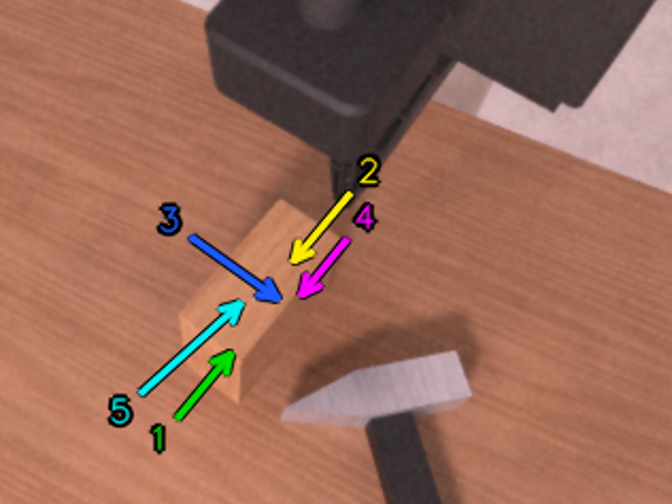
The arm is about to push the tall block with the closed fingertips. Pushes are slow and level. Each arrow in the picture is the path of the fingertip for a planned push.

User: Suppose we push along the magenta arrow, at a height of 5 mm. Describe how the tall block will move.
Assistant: It slides along with almost no turn.
